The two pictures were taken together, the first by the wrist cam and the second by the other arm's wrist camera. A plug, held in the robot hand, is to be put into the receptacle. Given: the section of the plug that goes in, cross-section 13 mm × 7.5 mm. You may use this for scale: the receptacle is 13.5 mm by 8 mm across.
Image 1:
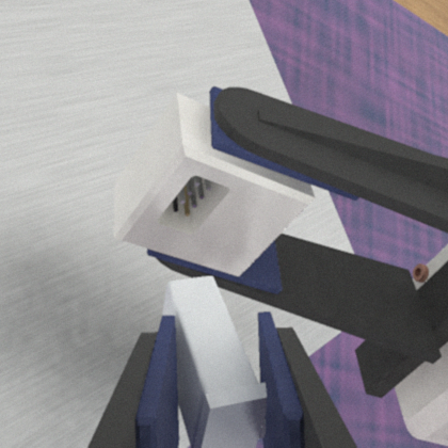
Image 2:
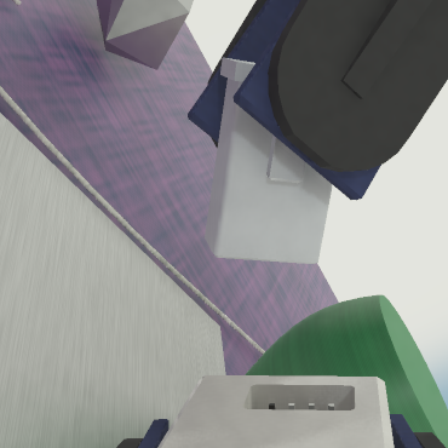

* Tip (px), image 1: [185, 307]
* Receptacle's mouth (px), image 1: [192, 206]
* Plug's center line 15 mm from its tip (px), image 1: [214, 389]
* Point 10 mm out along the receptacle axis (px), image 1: [198, 250]
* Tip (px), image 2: [260, 251]
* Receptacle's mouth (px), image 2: [300, 396]
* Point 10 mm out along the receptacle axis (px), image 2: [298, 318]
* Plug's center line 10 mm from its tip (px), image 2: [273, 172]
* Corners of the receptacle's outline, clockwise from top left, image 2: [251, 384], [354, 385], [355, 410], [241, 409]
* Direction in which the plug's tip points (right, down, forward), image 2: [-0.17, 0.96, 0.22]
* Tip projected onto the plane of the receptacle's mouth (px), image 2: [264, 394]
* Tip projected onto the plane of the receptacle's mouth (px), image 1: [177, 221]
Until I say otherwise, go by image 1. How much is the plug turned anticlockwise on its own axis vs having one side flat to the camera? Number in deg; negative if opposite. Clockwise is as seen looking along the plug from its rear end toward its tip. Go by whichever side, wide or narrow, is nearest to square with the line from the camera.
-20.4
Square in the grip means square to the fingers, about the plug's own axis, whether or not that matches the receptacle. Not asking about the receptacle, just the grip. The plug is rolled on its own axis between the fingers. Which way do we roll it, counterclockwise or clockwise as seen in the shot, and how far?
Counterclockwise, 10.4°
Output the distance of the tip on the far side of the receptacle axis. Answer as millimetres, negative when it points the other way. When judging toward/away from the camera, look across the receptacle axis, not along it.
3
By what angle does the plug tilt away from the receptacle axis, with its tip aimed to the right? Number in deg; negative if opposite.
-11.6
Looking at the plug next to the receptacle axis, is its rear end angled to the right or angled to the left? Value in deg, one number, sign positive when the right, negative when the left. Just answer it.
11.6
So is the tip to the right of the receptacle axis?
No
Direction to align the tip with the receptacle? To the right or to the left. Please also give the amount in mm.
3 mm right
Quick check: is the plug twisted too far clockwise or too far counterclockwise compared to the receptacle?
counterclockwise
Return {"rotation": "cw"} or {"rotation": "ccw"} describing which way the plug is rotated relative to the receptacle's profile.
{"rotation": "ccw"}
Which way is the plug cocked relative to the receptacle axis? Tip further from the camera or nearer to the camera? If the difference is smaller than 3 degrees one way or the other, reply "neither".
Further
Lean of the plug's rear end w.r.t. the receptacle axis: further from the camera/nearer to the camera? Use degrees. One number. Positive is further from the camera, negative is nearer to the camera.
-6.1
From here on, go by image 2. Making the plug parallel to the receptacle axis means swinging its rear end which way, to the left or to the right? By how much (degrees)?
10.8 degrees left
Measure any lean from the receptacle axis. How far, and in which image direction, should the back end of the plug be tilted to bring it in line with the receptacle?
10.8° to the left
